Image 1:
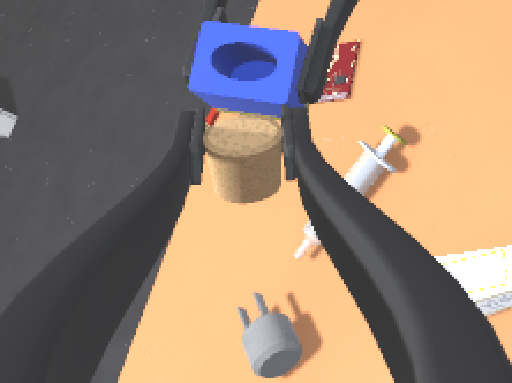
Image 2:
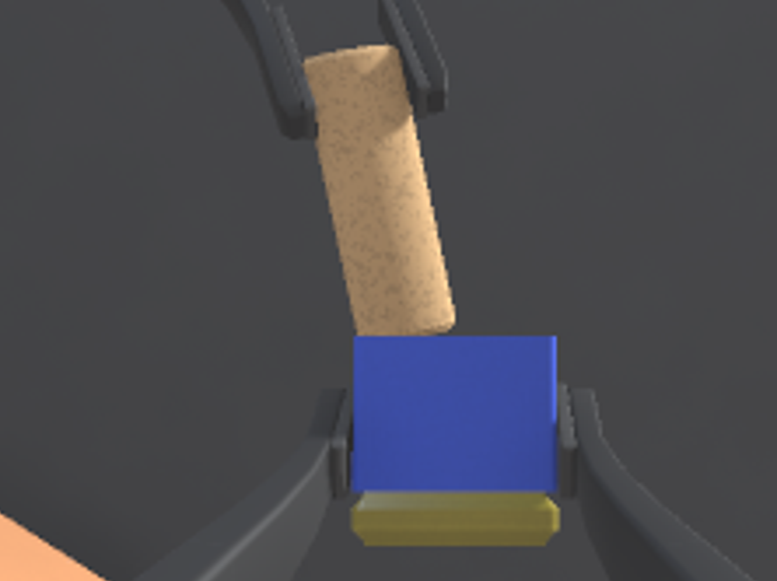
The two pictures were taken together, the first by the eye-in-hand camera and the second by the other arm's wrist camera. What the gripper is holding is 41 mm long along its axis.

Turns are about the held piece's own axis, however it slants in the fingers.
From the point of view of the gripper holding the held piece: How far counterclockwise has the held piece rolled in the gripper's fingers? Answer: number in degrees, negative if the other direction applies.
5

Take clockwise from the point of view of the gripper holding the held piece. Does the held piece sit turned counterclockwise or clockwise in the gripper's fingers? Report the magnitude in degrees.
5° counterclockwise
